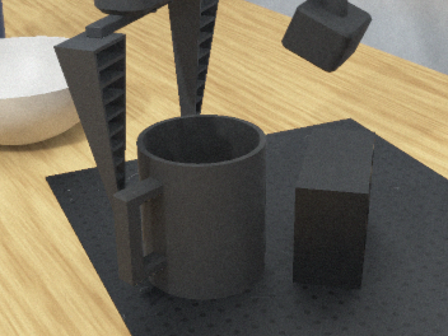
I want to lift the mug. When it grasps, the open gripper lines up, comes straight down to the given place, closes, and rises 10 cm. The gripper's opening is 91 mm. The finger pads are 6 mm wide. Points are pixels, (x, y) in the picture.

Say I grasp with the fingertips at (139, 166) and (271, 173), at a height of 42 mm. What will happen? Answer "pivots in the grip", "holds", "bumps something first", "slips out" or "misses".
misses
